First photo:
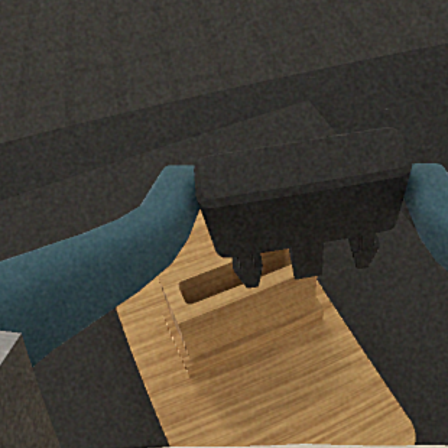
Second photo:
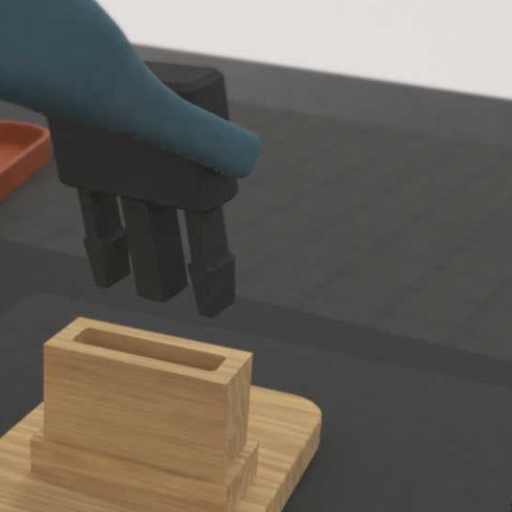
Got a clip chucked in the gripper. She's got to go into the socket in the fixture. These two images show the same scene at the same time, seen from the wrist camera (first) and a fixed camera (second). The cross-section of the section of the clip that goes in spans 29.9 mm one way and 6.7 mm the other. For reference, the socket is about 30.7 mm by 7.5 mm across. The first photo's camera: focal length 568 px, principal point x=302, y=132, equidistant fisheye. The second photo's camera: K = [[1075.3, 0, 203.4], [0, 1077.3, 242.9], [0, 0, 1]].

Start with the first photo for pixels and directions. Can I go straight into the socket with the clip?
No. Tilt the clip's tail end 3° right and 11° to the far side, pivoting on its bottom. Roll it 17° counterclockwise, as seen from its tail end. Shift the clip 16 mm left and 12 mm to the far side. Then guide it straight in.

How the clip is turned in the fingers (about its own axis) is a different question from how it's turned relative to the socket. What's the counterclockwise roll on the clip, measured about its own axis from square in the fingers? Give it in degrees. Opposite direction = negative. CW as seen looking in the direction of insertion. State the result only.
10
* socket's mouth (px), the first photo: x=237, y=272
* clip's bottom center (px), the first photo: x=305, y=264
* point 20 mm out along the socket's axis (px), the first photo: x=231, y=224
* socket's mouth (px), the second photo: x=148, y=348
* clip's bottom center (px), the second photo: x=163, y=293
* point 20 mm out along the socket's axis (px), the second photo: x=151, y=253
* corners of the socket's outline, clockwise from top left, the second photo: x=69, y=340, x=87, y=326, x=228, y=356, x=214, y=372
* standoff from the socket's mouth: 20 mm
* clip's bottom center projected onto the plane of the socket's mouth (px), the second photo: x=159, y=395
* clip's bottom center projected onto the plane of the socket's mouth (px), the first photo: x=303, y=309

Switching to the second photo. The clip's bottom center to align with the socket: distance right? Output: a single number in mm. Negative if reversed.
-2

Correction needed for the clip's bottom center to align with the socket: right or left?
left

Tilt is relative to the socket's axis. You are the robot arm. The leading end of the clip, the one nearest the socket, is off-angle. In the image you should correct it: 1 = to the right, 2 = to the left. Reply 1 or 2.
2
